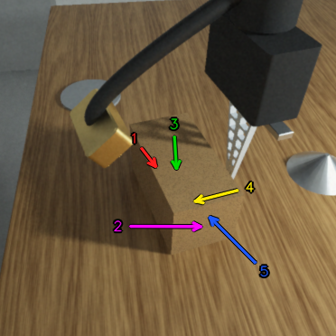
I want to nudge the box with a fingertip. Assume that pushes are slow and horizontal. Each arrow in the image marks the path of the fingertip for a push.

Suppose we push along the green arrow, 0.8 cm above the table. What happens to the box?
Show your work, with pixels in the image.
The push goes from [174, 136] to [176, 168].
In the image, it goes mostly down.
The center of mass is at [179, 178]. Projected to the push's height, it's at [178, 193].
The push's line passes through the center of mass.
Pushing down, through the center of mass, slides it with almost no turn.
Answer: It slides along with almost no turn.
